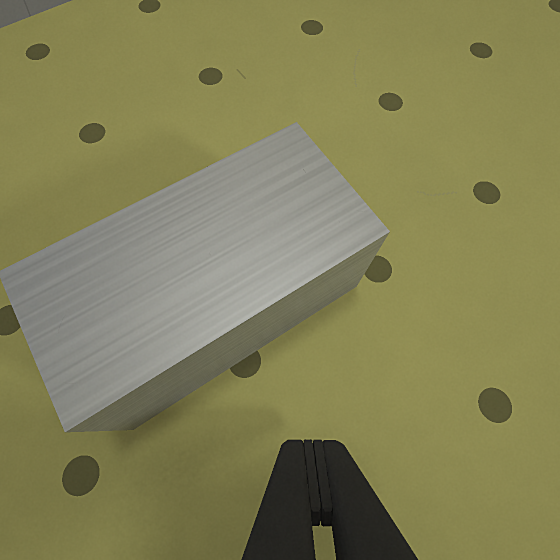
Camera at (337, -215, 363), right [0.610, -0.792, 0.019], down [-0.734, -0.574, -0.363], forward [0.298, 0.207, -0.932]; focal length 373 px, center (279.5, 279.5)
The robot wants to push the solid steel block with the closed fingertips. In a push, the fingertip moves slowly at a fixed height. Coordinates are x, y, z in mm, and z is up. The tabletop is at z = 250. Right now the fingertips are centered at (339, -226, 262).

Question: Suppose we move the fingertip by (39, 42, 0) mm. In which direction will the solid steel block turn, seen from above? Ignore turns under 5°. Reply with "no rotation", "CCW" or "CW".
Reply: CCW
